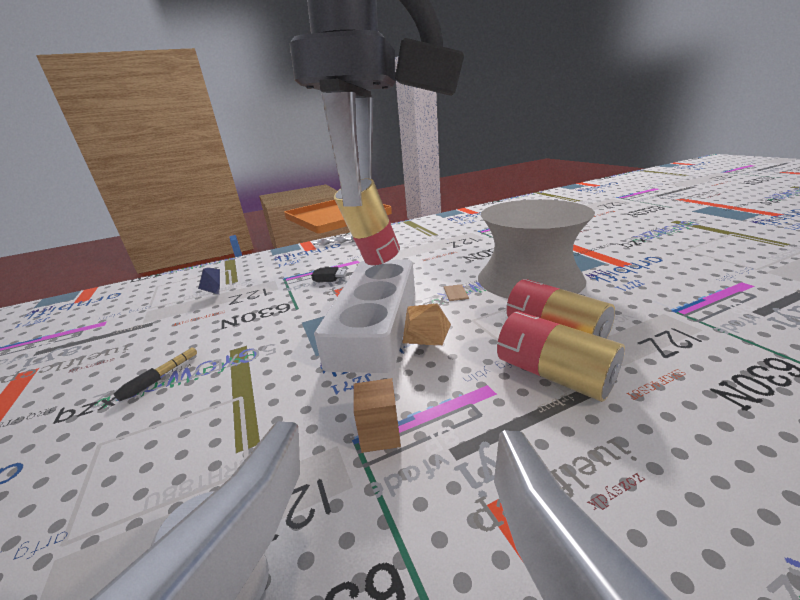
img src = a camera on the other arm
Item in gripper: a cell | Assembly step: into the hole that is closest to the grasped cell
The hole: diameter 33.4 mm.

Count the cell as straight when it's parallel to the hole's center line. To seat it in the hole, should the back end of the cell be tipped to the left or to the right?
right
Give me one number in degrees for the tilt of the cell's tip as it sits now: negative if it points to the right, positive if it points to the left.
-15°
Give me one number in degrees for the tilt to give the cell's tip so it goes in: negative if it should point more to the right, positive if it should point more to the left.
+15°
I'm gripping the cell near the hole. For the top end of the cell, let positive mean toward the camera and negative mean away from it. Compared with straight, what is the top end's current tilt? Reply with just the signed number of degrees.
9
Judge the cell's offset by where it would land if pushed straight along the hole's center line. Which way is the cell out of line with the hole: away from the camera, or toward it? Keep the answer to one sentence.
It is out of line away from the camera.
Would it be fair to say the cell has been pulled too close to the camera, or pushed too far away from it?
pushed
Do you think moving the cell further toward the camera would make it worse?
No
